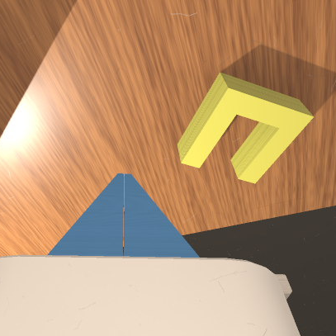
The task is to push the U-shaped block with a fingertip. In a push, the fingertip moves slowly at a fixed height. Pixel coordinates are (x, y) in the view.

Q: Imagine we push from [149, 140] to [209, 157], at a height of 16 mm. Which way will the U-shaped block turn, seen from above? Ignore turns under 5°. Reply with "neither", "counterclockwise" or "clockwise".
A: counterclockwise
